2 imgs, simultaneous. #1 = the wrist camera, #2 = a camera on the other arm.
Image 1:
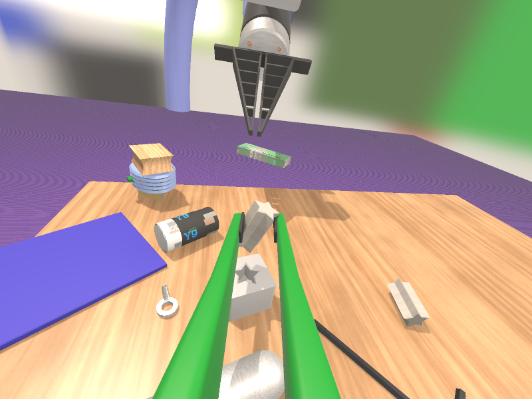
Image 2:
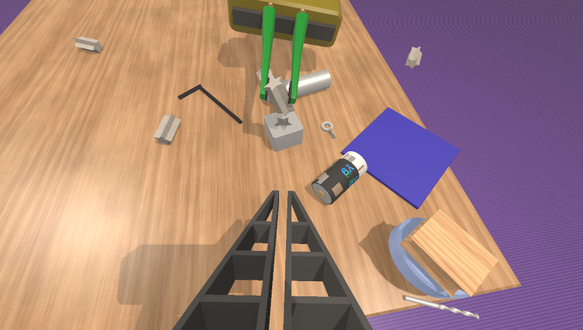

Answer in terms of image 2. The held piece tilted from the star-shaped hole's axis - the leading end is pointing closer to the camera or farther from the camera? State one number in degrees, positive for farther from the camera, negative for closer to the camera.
-4
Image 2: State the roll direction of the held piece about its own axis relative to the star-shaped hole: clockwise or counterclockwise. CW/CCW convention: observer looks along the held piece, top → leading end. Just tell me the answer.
Clockwise
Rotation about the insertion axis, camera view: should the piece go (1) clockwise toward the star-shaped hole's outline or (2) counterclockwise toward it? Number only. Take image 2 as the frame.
2
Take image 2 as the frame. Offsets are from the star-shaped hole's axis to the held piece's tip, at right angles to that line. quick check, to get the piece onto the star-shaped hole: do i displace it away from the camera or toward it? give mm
away from the camera, 5 mm
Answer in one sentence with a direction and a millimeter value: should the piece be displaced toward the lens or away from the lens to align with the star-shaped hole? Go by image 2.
It should be displaced 5 mm away from the lens.
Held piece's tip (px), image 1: [244, 242]
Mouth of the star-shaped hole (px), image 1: [246, 273]
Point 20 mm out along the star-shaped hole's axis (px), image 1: [249, 252]
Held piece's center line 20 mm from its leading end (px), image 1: [258, 221]
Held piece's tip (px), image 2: [286, 110]
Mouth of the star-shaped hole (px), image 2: [283, 122]
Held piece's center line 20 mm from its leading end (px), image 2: [278, 93]
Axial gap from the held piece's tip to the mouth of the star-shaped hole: 23 mm
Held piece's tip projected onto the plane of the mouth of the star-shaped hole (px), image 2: [286, 126]
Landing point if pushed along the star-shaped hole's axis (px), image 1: [241, 267]
